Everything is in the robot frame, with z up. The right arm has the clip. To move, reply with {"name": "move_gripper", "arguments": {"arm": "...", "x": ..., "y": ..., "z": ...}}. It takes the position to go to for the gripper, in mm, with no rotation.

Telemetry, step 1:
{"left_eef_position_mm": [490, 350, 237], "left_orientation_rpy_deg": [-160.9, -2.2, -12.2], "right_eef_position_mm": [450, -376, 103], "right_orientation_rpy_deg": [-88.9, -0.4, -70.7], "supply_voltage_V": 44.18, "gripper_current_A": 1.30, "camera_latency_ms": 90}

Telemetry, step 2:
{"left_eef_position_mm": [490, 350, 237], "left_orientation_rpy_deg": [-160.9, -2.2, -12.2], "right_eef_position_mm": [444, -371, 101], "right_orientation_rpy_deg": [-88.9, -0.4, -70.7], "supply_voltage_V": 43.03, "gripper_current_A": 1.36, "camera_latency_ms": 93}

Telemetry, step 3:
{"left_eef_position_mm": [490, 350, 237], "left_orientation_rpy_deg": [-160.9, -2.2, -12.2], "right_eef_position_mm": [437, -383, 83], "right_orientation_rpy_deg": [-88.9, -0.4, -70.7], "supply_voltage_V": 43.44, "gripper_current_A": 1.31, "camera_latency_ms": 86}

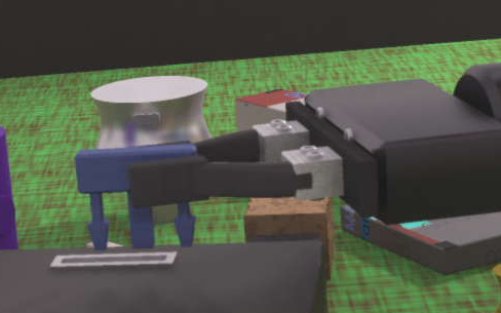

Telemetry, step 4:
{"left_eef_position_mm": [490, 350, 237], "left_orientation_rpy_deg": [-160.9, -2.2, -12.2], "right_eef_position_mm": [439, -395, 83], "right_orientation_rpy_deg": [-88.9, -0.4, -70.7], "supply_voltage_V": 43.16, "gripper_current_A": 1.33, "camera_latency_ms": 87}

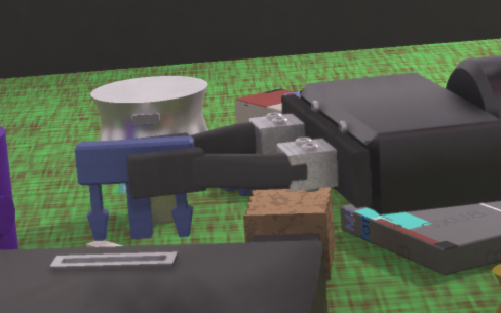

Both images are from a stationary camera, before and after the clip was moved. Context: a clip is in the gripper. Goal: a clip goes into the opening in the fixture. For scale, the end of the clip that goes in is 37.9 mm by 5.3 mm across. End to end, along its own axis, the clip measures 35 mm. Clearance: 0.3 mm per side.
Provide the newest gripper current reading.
1.33 A
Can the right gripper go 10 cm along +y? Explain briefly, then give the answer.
Now at [439, -395, 83]
Move by [0, 100, 0]
x: 439 + 0 = 439
y: -395 + 100 = -295
z: 83 + 0 = 83
=> {"name": "move_gripper", "arguments": {"arm": "right", "x": 439, "y": -295, "z": 83}}
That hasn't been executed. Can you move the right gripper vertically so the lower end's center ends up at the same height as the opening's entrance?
{"name": "move_gripper", "arguments": {"arm": "right", "x": 439, "y": -395, "z": 75}}
